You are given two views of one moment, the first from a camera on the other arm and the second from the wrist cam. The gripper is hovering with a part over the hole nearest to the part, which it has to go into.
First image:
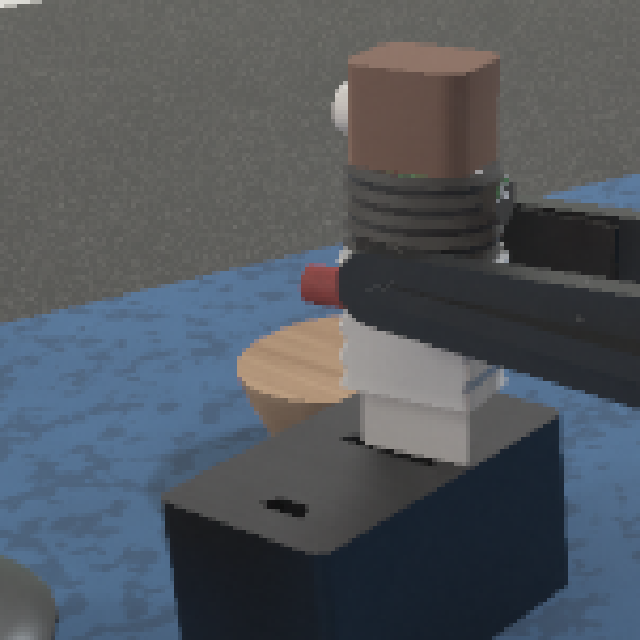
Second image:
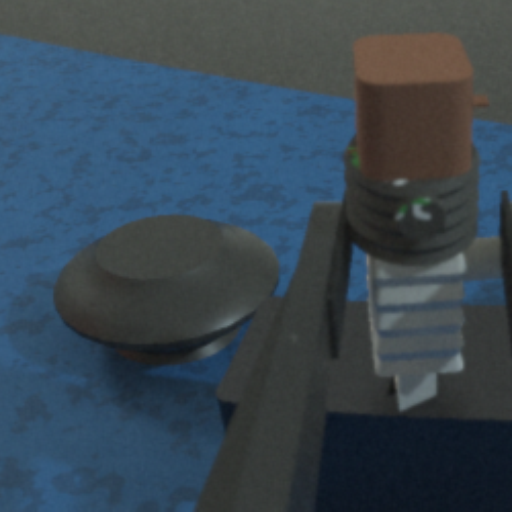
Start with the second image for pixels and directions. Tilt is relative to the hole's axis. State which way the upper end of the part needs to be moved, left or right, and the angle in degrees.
Left, 2.2 degrees

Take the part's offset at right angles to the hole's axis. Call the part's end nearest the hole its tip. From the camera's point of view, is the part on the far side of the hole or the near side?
The near side

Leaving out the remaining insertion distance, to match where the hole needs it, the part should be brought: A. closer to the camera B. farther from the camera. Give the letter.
B

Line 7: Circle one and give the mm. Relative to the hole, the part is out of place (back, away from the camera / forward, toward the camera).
Forward, toward the camera, 4.8 mm

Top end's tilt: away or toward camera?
toward

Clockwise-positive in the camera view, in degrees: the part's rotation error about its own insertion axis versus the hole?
-13.4°

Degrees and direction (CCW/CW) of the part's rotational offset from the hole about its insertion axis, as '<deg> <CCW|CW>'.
13.4 CCW

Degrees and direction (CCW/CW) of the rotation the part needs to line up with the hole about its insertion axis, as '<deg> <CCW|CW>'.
13.4 CW

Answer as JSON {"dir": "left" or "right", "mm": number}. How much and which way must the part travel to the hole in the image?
{"dir": "right", "mm": 0.6}
